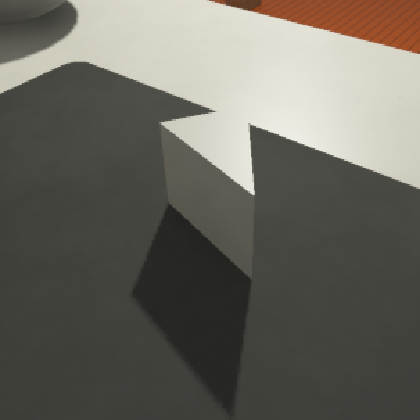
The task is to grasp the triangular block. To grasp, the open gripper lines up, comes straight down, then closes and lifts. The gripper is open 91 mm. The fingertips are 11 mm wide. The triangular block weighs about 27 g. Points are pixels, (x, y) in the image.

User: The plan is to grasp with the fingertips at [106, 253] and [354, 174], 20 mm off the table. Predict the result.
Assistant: It's held firmly, and lifts cleanly.
